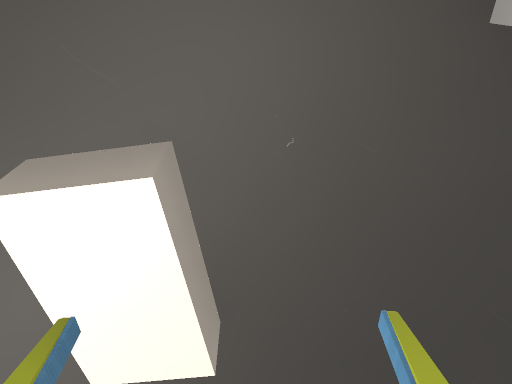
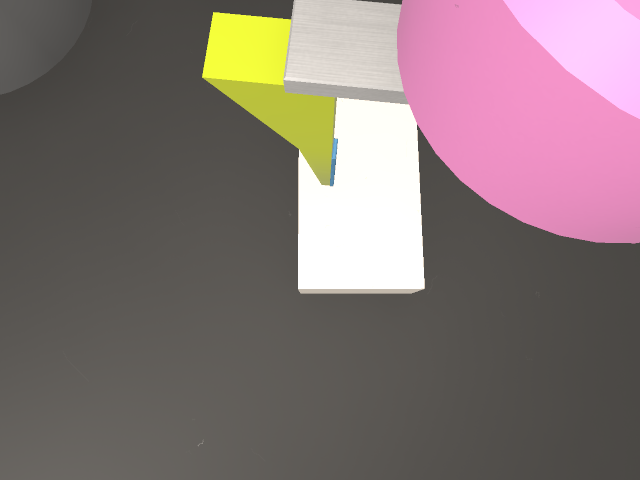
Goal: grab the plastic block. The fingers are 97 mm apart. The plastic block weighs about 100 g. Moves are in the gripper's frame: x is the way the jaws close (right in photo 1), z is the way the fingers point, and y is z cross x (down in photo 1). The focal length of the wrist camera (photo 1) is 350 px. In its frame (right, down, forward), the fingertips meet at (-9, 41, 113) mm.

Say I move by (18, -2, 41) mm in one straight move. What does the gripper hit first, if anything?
The plastic block

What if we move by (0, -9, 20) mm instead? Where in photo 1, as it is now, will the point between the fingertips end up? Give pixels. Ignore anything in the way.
(230, 256)

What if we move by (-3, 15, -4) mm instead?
(222, 359)

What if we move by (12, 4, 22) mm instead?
(264, 280)

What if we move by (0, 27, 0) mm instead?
(233, 370)

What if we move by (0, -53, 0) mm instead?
(216, 174)
